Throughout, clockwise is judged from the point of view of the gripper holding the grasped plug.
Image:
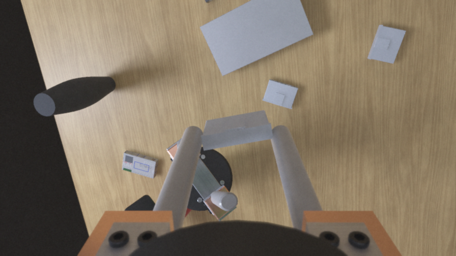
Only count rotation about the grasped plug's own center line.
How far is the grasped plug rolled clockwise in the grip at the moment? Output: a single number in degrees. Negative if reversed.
-10
